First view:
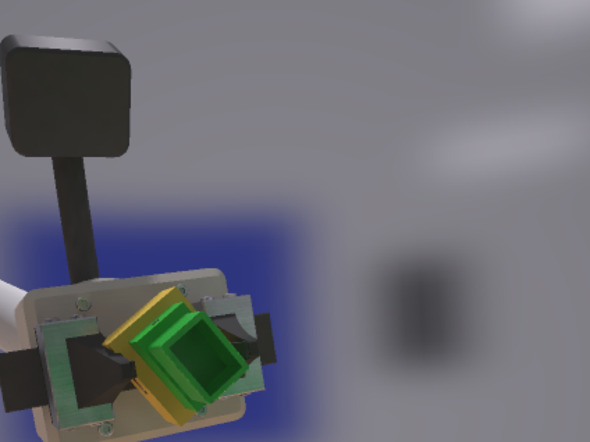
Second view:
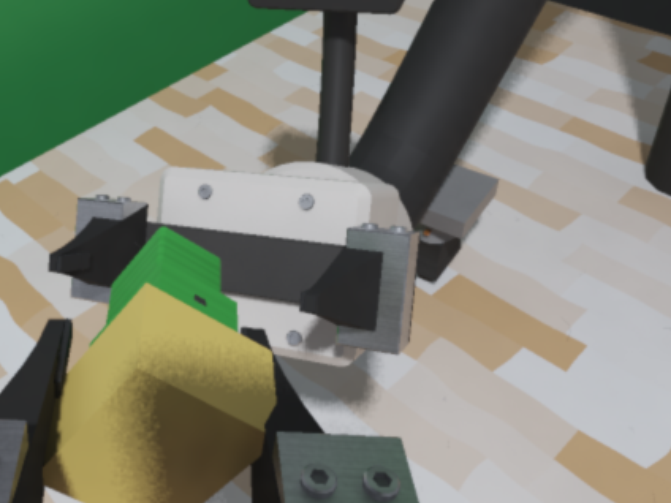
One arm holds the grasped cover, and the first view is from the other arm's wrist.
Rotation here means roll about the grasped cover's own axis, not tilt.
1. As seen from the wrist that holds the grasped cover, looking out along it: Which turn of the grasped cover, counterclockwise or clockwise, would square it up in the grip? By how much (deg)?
Counterclockwise, 32°

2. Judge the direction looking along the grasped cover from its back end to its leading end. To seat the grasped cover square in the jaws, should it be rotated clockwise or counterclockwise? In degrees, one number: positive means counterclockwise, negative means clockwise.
32

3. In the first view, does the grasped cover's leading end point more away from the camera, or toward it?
Toward

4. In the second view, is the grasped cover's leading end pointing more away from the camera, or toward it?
Away

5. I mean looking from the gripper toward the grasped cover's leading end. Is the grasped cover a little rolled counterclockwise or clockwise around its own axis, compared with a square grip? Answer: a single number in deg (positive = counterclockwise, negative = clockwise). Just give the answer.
-32
